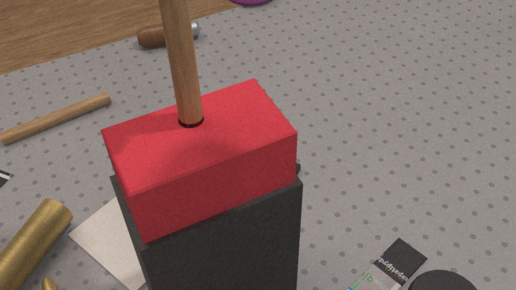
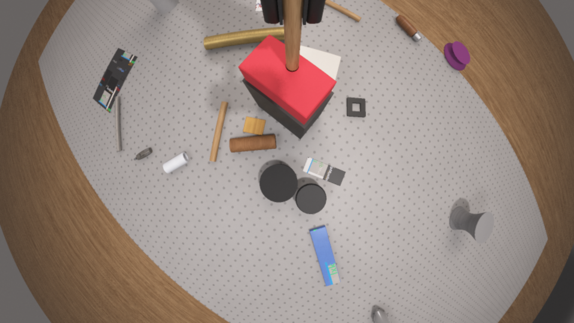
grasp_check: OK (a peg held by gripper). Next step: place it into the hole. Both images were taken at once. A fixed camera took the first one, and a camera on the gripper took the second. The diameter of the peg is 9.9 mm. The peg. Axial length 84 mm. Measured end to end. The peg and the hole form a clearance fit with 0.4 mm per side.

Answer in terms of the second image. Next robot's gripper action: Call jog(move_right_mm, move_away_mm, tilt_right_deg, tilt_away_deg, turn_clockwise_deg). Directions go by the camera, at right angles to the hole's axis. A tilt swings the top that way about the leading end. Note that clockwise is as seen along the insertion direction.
jog(-0.2, 0.1, 0, 0, 0)

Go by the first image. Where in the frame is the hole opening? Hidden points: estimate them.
(191, 119)

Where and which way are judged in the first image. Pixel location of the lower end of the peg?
(191, 115)

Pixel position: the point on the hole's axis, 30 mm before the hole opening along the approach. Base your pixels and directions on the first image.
(181, 59)

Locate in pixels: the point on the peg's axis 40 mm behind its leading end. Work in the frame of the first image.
(178, 32)

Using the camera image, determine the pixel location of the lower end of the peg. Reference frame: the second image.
(292, 65)

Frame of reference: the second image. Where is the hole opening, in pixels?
(292, 65)

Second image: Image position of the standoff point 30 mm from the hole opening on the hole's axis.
(292, 47)

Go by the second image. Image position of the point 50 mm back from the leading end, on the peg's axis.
(292, 29)

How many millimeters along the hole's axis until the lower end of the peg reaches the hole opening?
2 mm

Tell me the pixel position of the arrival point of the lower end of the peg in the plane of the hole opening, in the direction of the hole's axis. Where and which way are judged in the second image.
(292, 66)

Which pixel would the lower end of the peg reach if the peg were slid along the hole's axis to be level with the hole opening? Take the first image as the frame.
(191, 118)

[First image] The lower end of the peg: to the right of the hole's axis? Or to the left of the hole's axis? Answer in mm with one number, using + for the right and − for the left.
0

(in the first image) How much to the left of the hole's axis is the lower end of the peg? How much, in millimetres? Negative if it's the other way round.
0
